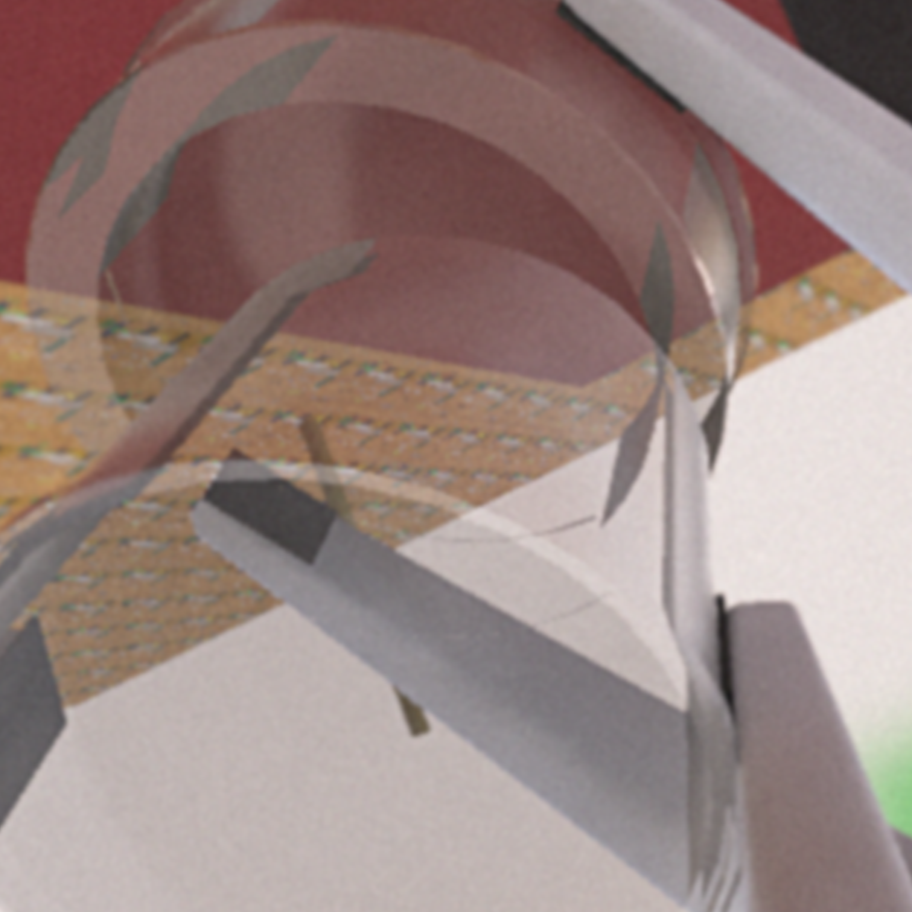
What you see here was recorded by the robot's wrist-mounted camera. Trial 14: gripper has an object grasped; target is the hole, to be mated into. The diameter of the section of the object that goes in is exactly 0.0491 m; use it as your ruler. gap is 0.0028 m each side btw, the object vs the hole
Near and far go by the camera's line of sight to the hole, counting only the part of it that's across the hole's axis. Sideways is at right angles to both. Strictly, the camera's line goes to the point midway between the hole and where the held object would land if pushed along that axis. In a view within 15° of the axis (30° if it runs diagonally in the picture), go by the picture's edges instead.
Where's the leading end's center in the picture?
(452, 478)
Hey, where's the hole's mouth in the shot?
(378, 376)
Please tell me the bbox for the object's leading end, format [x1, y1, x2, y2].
[196, 235, 709, 677]
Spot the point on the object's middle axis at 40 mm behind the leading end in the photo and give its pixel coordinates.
(349, 767)
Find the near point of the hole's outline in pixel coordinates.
(472, 135)
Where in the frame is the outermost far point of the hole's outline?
(302, 568)
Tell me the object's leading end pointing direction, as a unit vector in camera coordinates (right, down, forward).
[0.05, -0.56, 0.83]
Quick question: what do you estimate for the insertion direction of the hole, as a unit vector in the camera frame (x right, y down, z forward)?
[0.08, -0.61, 0.79]
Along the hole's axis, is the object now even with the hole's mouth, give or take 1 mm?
No
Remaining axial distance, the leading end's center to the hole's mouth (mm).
7.8 mm
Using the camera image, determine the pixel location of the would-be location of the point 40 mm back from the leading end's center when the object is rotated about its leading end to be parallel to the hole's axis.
(338, 790)
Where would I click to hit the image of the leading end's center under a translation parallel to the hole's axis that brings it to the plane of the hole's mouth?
(469, 433)
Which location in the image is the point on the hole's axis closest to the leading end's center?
(357, 419)
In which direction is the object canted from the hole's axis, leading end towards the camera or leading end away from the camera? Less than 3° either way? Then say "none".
Away
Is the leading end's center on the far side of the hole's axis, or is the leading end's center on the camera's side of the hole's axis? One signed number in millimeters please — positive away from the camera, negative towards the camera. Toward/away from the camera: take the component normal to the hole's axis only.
2.1
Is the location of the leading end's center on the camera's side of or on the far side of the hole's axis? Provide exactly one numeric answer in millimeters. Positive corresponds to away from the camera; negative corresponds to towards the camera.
2.1
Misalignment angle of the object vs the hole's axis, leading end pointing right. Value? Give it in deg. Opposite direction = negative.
0
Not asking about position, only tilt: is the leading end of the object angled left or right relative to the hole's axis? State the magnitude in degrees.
0°
